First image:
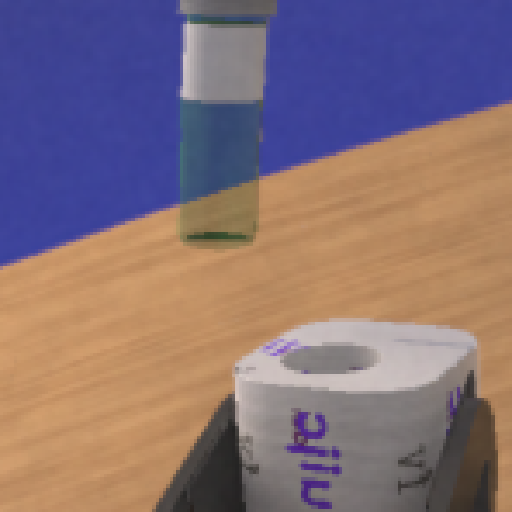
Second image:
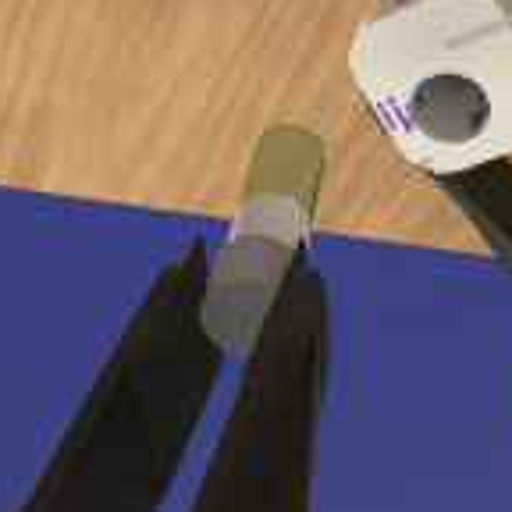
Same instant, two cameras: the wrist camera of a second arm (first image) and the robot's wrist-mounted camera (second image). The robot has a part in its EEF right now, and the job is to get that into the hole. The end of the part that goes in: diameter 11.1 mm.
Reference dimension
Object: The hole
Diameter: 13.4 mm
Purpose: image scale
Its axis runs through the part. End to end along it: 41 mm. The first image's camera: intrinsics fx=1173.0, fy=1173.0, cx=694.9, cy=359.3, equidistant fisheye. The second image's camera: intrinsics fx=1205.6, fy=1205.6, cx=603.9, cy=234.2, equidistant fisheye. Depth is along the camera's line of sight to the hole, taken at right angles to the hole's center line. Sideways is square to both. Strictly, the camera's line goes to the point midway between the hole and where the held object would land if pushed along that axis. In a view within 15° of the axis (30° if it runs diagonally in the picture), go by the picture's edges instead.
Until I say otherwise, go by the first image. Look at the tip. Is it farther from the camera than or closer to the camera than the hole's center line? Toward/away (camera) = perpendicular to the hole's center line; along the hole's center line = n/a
farther
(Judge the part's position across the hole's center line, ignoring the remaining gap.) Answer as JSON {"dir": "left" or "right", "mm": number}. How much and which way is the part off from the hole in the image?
{"dir": "left", "mm": 14.8}
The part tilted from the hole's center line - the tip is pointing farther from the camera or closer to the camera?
farther
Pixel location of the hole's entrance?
(331, 358)
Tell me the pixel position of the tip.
(217, 240)
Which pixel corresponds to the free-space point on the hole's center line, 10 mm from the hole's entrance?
(329, 282)
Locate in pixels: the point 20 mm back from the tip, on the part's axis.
(222, 98)
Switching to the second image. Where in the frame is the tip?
(291, 151)
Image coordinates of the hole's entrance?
(450, 108)
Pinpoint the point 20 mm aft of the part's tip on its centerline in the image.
(272, 224)
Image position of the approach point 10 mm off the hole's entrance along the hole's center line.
(442, 141)
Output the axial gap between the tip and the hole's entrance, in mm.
12.5
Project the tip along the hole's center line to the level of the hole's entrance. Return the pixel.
(308, 110)
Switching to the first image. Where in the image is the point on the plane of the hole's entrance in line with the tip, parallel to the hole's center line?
(222, 327)
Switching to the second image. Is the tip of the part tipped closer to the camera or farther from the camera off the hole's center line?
farther
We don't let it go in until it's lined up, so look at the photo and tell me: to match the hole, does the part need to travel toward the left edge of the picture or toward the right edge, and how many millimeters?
Toward the right edge, 22.1 mm
